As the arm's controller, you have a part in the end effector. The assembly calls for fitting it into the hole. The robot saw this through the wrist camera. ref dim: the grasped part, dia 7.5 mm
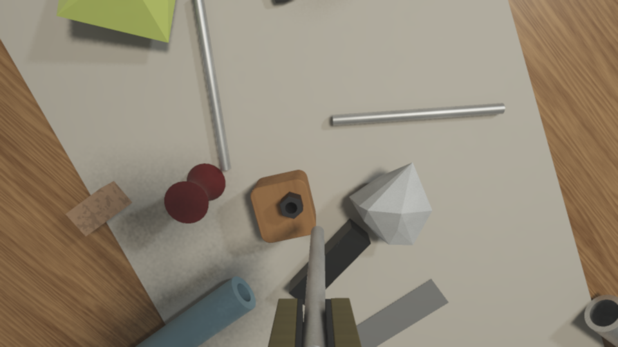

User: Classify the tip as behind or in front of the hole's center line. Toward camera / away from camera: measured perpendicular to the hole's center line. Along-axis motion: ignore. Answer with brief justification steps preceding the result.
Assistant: Tip at (317, 232), hole at (291, 208)
Gap along the axis ≈ 29.4 mm
Pushed straight in, it lands at (317, 214)
Its miss has a component of 4.4 px away from the viewer
Scale that way ≈ 1.47 px/mm
Offset = 4.4 / 1.47 = 3.0 mm
Answer: behind
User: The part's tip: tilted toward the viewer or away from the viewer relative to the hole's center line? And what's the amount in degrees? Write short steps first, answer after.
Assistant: If it were straight, the part would be seen about 23° from end-on
It's seen about 18° from end-on
Its rear end leans 23 - 18 = 5° toward the viewer, so its tip points away from the viewer
Answer: 5° away
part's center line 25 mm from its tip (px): (317, 247)
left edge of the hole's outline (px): (285, 207)
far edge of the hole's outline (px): (290, 213)
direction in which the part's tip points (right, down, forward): [0.03, -0.16, 0.99]
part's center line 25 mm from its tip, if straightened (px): (317, 251)
